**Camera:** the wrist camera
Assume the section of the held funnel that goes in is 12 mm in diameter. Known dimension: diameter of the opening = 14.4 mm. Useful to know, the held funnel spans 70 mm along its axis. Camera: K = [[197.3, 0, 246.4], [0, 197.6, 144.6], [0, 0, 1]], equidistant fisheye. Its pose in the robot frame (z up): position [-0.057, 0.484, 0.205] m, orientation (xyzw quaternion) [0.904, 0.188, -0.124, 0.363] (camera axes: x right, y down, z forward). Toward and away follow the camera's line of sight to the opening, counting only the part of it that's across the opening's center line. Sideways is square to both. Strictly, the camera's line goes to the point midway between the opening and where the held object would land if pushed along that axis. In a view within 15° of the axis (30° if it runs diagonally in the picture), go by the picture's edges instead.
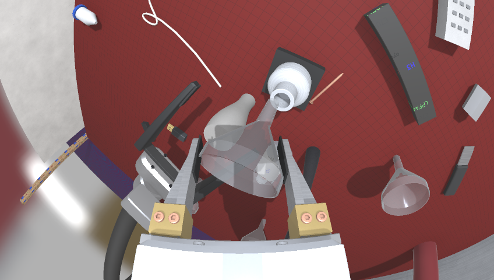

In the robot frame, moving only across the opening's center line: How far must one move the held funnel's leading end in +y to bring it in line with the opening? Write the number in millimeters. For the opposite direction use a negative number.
1.8

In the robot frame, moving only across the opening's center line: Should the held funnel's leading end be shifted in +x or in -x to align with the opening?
+x

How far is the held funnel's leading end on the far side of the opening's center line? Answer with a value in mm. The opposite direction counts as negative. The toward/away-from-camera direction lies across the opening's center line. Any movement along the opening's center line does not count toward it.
2.3

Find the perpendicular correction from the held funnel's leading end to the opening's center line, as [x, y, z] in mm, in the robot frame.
[5.5, 1.8, 0.0]

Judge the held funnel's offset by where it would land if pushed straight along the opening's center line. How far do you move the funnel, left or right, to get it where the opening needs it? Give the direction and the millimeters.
5.4 mm right

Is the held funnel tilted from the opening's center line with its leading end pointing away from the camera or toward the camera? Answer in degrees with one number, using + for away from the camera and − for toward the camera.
-20.2

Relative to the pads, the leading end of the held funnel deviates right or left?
right
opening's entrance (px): (281, 100)
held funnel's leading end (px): (273, 102)
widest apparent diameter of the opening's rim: 17 px
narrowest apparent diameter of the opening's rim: 15 px
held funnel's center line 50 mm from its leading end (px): (248, 153)
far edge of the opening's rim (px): (278, 107)
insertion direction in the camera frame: [0.36, -0.61, 0.71]
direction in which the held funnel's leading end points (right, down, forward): [0.41, -0.81, 0.42]
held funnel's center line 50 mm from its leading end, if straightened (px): (252, 138)
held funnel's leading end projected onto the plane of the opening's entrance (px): (275, 99)
